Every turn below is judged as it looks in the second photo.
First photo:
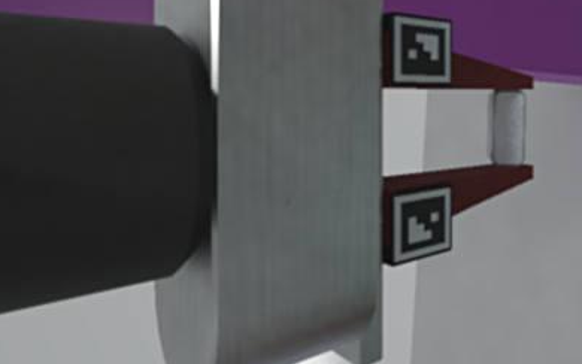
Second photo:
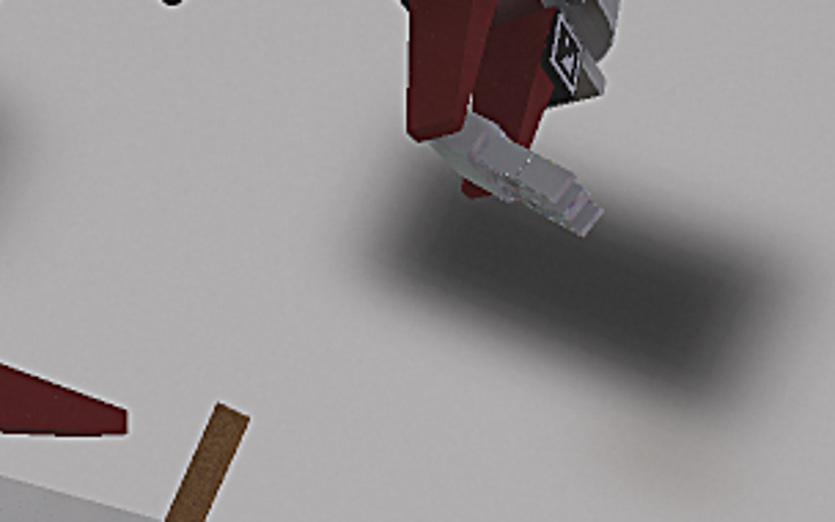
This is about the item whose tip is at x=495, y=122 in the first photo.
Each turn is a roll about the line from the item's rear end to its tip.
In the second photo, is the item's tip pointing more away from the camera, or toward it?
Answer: Toward
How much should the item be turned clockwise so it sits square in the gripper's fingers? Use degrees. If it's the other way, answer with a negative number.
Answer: +1
